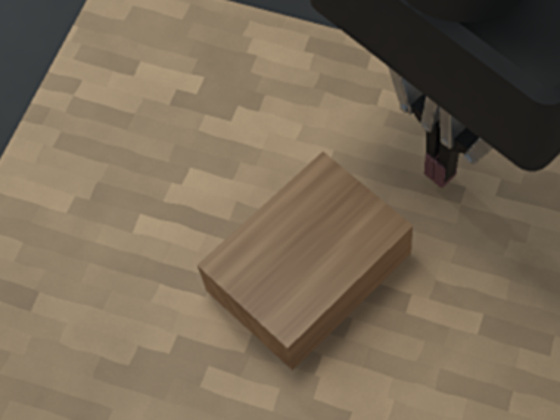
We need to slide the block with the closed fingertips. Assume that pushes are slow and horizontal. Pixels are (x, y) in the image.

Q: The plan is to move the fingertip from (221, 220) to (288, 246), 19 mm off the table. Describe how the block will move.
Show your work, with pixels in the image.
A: In the image, it goes mostly right.
The center of mass is at (307, 258).
The push's line passes through the center of mass.
Pushing right, through the center of mass, slides it with almost no turn.
Answer: It slides along with almost no turn.
